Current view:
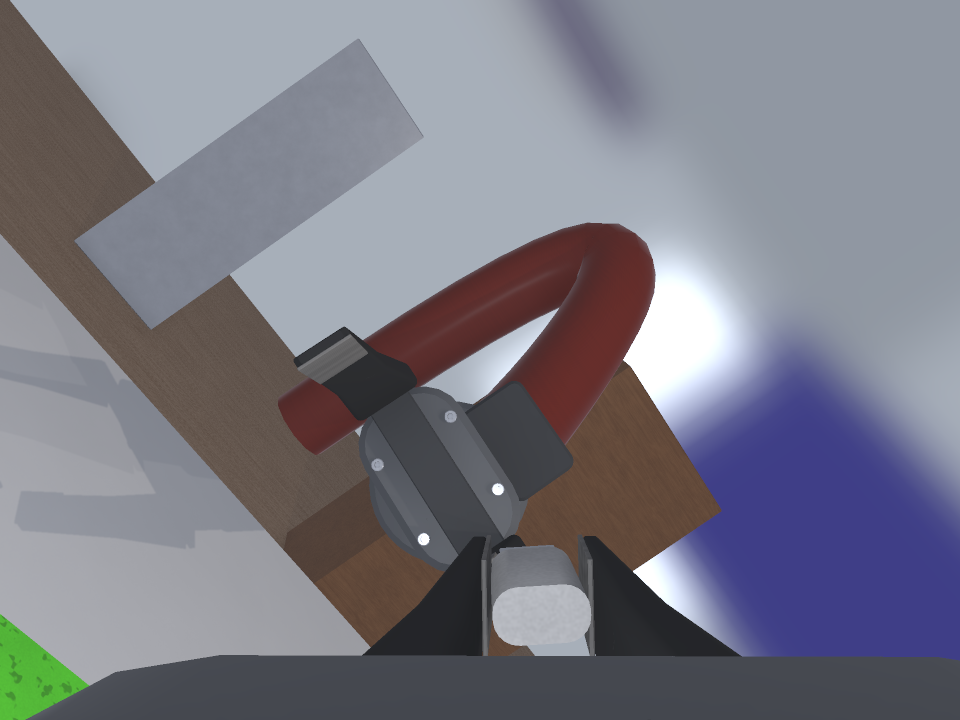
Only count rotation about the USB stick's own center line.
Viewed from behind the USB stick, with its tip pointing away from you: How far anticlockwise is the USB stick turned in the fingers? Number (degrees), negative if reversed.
3
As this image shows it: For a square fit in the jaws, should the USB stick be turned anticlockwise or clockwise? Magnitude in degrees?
3° clockwise
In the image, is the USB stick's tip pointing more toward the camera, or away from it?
away
